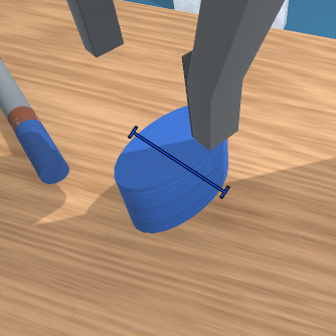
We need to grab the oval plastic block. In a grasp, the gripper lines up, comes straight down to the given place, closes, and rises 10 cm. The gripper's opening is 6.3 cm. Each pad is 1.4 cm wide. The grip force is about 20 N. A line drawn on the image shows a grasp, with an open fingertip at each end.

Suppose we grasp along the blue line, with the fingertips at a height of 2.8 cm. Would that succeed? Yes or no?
Yes
